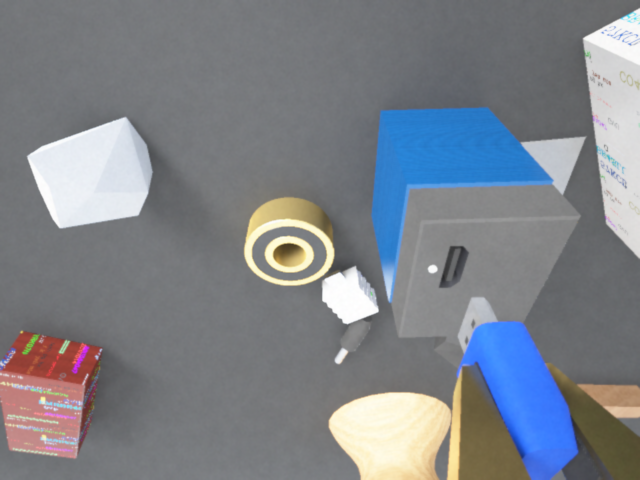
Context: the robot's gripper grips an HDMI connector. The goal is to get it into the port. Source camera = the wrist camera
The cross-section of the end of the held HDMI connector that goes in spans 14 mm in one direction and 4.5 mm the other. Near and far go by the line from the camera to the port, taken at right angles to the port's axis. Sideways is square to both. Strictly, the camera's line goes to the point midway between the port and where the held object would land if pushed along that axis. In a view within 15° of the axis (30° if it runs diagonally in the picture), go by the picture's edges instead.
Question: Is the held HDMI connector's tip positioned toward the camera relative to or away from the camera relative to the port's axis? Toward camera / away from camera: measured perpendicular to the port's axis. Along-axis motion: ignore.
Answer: away
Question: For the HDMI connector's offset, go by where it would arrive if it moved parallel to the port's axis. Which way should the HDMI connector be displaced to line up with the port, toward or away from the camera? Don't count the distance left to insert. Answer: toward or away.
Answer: toward
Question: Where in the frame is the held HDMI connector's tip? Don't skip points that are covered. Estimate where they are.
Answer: (473, 316)
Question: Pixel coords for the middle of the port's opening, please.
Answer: (454, 267)
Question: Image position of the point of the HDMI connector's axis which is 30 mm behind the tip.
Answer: (532, 457)
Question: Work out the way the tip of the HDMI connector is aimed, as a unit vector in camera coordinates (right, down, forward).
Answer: [-0.03, -0.64, 0.76]
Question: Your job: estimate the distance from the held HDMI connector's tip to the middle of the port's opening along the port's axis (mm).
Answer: 11.2 mm
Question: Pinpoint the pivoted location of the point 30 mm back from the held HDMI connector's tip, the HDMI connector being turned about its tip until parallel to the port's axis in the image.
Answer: (530, 458)
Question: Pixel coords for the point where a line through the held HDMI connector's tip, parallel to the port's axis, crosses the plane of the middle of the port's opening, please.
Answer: (459, 280)
